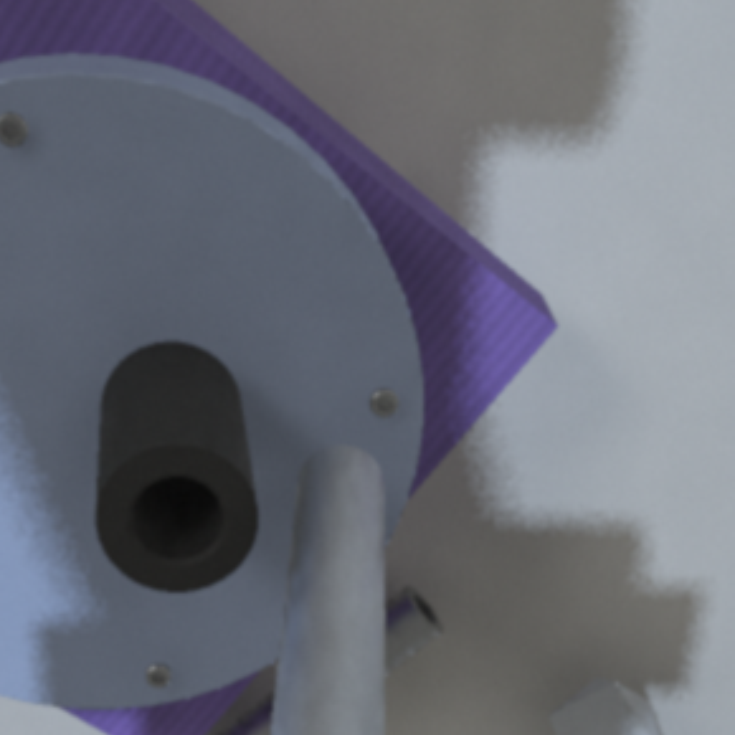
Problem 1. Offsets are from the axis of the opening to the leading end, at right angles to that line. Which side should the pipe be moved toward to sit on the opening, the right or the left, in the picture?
left

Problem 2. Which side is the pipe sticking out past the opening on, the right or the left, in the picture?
right

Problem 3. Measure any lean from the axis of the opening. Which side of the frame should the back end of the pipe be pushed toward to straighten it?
Right

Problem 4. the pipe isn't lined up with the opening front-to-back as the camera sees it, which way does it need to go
back, away from the camera

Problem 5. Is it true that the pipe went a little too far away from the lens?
No
